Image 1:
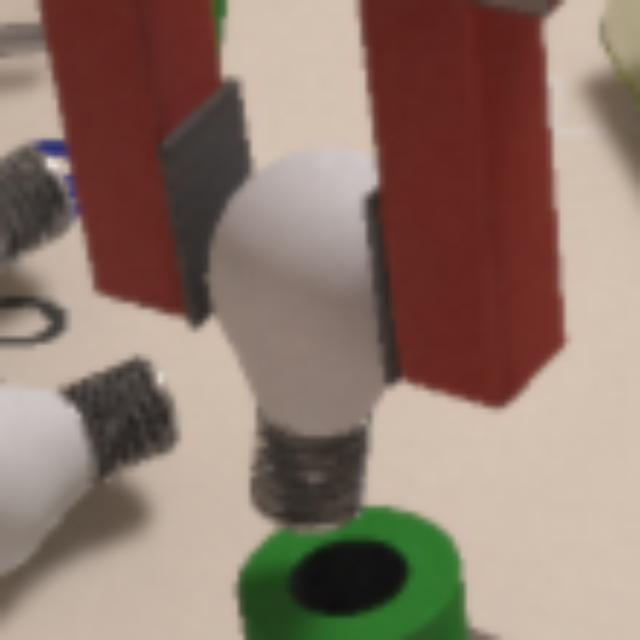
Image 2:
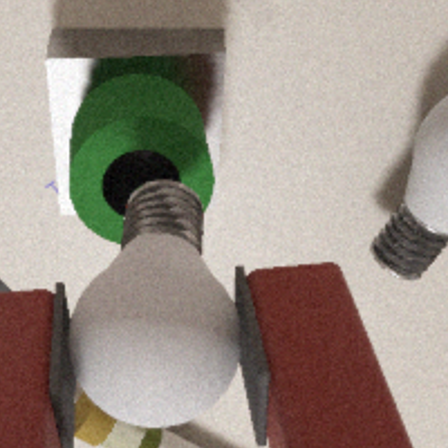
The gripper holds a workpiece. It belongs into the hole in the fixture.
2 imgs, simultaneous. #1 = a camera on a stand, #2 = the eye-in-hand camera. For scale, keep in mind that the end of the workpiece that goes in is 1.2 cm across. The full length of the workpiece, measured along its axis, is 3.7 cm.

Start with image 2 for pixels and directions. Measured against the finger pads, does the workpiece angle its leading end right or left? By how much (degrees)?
Right, 7°
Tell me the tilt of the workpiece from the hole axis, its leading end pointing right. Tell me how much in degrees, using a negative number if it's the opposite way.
7
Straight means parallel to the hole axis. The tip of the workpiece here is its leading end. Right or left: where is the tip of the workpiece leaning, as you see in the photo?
right
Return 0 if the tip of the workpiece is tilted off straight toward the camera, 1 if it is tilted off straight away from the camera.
0
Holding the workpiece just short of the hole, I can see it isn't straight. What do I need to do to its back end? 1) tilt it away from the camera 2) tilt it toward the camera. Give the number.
2
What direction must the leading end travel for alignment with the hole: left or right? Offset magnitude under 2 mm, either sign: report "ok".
Left
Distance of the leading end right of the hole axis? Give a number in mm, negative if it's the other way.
3.2
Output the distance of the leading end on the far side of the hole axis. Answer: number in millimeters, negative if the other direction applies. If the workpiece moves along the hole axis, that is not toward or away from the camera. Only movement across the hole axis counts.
-1.1
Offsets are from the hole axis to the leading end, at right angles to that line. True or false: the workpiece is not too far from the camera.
True
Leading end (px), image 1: (306, 501)
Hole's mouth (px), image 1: (348, 577)
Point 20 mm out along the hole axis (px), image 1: (327, 415)
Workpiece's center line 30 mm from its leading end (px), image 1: (327, 233)
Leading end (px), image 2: (164, 209)
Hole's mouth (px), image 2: (141, 186)
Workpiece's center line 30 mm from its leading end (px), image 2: (152, 365)
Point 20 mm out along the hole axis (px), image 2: (147, 258)
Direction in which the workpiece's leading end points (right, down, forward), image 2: [0.09, -0.78, 0.62]
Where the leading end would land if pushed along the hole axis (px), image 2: (160, 177)
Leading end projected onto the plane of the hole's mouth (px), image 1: (317, 575)
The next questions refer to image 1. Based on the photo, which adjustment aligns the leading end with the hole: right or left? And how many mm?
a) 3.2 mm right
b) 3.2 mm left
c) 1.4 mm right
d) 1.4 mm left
a
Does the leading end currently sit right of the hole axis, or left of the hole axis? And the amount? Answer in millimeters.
Left, 3.2 mm
